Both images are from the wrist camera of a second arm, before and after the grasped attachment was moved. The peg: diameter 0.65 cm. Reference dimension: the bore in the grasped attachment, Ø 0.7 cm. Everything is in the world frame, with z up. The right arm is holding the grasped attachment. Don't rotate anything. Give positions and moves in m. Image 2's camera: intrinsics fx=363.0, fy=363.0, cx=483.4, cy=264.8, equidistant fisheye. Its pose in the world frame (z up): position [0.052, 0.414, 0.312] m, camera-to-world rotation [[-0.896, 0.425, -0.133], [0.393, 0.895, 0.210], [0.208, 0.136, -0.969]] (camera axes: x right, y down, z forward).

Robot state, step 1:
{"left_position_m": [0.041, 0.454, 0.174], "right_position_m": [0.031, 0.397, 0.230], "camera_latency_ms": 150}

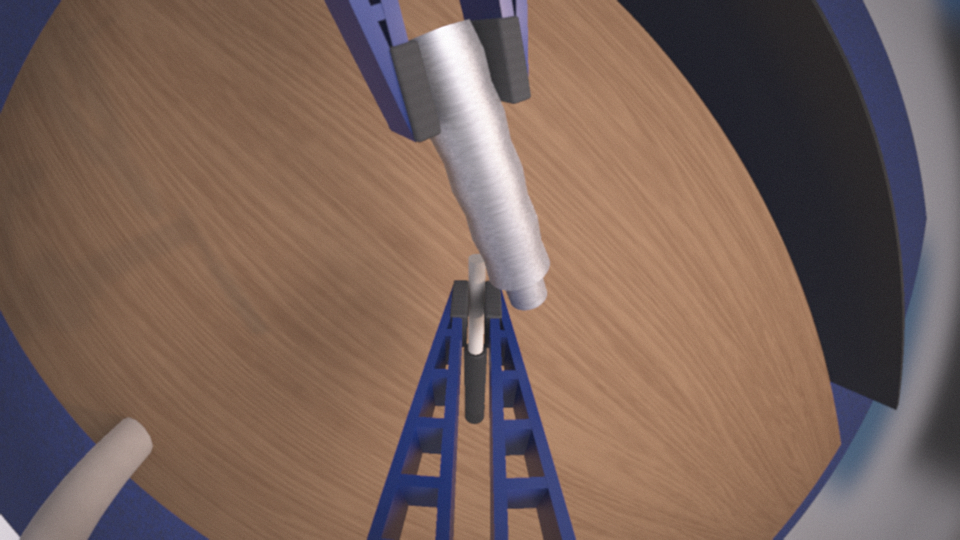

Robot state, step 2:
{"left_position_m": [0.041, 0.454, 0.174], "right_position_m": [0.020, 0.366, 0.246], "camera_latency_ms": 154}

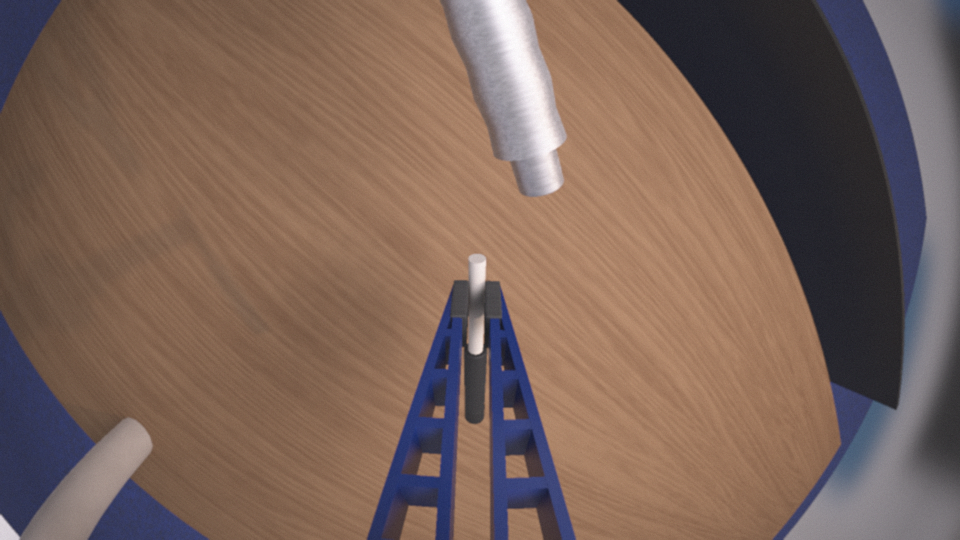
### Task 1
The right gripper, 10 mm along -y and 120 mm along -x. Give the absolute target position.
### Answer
[-0.100, 0.356, 0.246]
